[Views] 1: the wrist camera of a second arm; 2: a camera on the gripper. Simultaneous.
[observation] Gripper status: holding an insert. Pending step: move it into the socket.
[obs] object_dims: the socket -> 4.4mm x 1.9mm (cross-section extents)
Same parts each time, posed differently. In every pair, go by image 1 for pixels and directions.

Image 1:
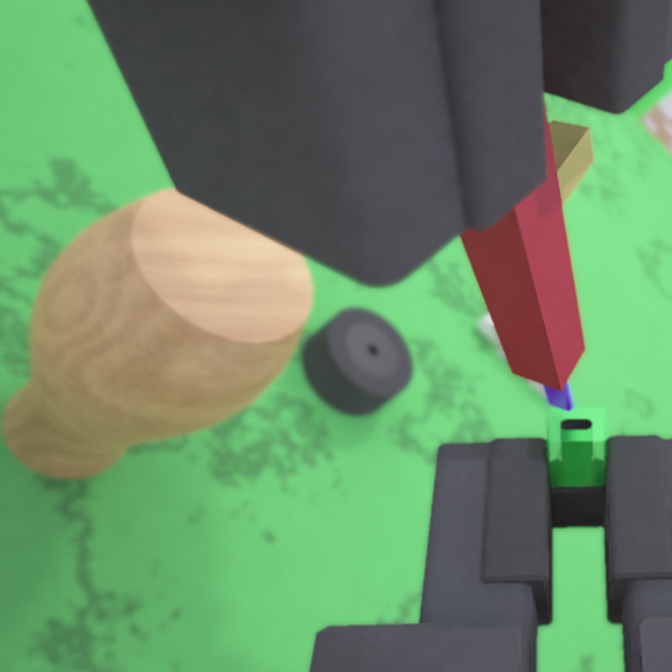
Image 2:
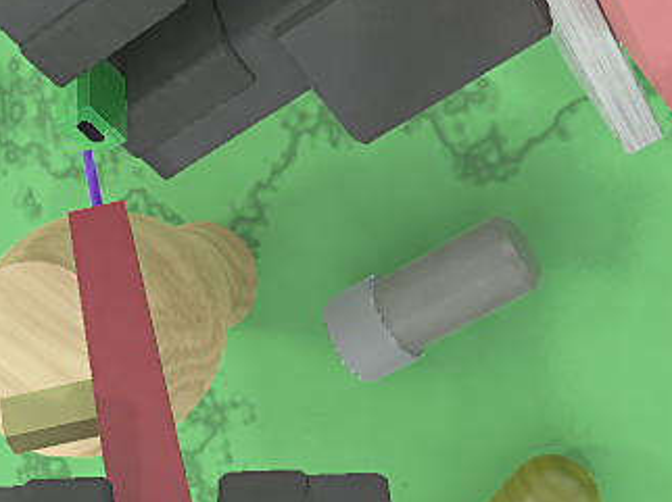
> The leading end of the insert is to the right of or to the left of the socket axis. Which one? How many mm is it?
left, 2 mm
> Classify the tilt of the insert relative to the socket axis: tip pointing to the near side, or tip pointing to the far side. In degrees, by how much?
far side, 5°
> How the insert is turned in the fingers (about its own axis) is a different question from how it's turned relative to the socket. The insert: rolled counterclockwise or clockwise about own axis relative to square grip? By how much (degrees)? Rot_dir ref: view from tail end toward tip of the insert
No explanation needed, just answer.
counterclockwise, 6°
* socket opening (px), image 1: (576,424)

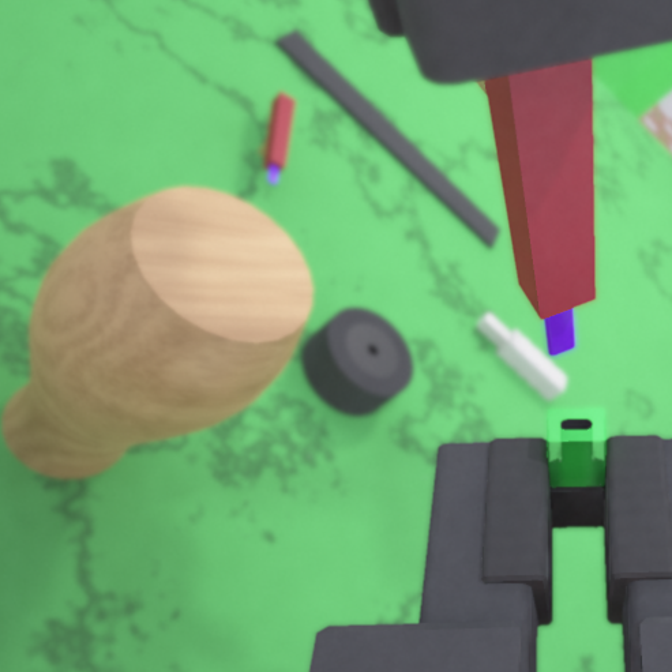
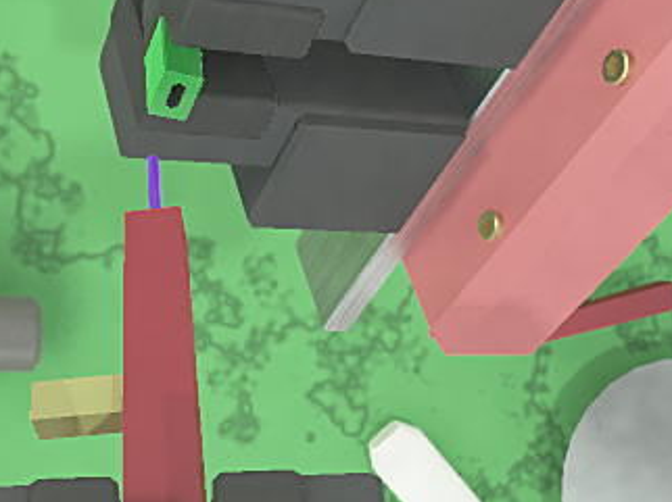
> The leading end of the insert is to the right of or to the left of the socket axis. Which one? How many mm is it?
left, 2 mm
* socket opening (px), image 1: (576,424)
